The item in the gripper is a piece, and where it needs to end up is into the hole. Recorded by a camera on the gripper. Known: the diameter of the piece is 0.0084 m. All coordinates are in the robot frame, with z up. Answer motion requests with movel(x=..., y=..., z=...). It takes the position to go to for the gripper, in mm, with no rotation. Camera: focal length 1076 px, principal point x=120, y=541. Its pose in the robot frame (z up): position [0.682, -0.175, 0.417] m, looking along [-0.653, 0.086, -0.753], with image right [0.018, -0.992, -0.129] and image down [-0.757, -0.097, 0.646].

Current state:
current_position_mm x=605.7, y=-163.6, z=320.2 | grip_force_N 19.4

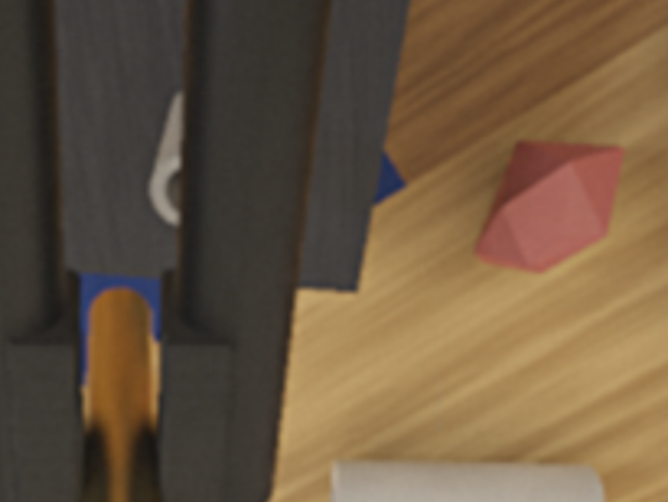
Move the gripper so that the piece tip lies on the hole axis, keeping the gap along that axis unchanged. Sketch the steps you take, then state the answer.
Now at x=605.7, y=-163.6, z=320.2
Move by x=0.6, y=-6.3, z=0.0
x: 605.7 + 0.6 = 606.3
y: -163.6 - 6.3 = -169.9
z: 320.2 + 0.0 = 320.2
Answer: movel(x=606.3, y=-169.9, z=320.2)
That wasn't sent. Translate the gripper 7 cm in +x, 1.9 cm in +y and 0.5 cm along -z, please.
movel(x=675.7, y=-144.6, z=315.2)
